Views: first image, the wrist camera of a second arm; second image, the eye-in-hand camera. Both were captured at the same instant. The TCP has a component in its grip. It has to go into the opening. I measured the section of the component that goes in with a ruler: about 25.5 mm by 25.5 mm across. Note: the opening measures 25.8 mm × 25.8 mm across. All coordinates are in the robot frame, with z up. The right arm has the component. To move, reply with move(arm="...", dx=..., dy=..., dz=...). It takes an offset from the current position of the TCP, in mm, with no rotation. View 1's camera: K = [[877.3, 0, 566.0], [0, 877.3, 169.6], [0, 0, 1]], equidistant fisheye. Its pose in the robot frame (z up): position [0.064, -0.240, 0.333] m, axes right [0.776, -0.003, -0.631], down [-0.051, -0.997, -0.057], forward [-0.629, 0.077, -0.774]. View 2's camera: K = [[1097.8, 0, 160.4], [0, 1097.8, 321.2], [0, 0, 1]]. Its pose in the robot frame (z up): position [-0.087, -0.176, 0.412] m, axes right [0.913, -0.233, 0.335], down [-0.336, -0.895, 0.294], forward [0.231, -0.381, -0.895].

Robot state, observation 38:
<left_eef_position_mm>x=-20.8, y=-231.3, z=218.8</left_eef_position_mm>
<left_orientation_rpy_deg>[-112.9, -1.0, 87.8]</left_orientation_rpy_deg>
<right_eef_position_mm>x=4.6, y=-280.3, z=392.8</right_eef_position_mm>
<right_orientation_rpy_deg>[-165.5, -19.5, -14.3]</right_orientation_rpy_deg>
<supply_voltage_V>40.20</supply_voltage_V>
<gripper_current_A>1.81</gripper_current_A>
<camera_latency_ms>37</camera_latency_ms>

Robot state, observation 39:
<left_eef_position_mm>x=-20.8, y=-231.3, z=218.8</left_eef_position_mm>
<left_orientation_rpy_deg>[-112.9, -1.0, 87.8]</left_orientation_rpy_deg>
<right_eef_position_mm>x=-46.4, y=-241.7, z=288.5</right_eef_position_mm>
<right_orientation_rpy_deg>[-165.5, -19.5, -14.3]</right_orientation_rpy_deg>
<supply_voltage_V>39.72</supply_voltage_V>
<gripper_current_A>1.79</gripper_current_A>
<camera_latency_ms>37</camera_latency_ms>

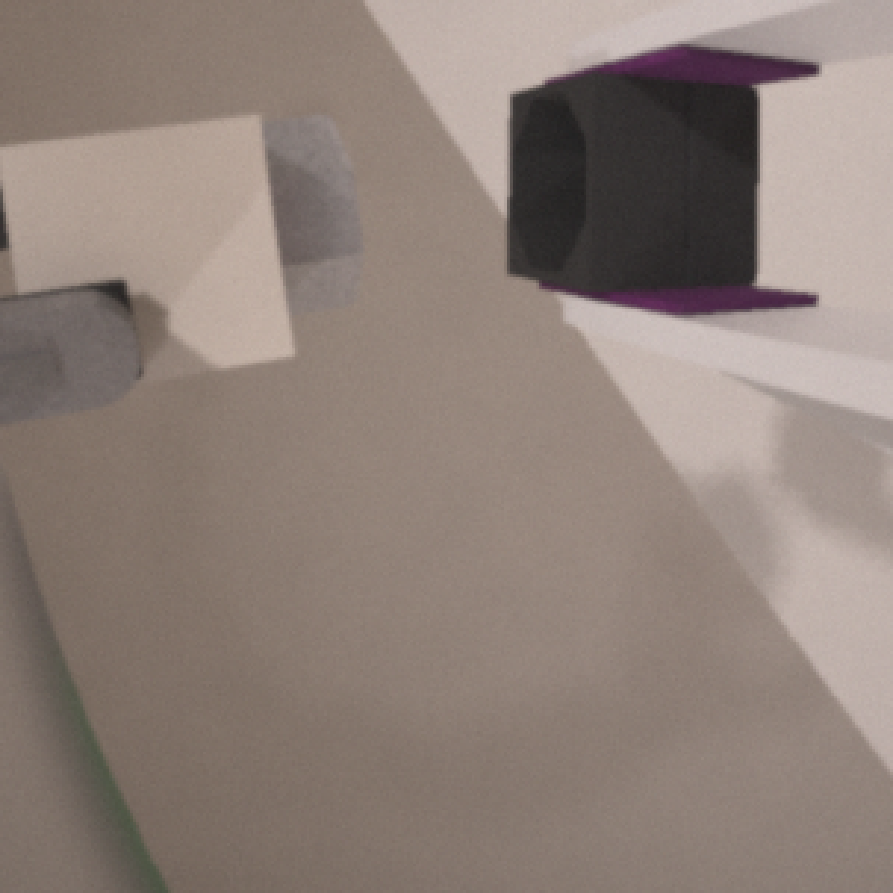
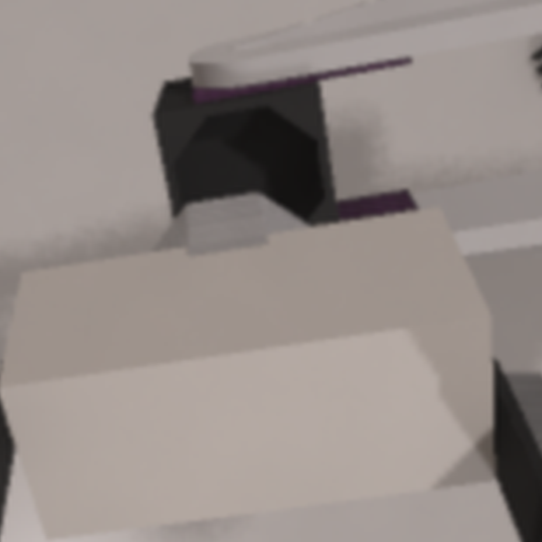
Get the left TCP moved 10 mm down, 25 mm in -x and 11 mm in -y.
move(arm="left", dx=-25.0, dy=-11.0, dz=-10.0)
